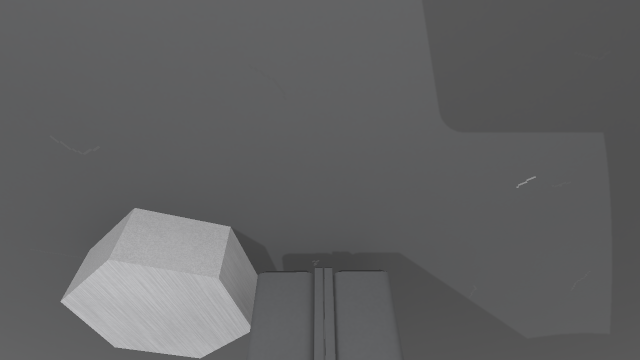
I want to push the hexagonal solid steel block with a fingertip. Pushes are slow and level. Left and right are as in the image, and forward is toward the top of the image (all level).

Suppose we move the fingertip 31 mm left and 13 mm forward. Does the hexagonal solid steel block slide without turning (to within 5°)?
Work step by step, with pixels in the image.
The push goes from [324, 291] to [192, 260].
In the image, it goes mostly left.
The center of mass is at [170, 289].
The push's line passes above the center of mass.
Pushing left, above the center of mass, turns it counterclockwise.
Answer: No.

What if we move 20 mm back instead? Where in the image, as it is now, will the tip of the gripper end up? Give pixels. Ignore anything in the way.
[323, 332]

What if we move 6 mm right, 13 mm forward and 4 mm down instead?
[347, 246]

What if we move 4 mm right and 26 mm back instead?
[338, 341]

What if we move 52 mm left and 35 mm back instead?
[156, 356]

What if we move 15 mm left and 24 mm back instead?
[274, 339]
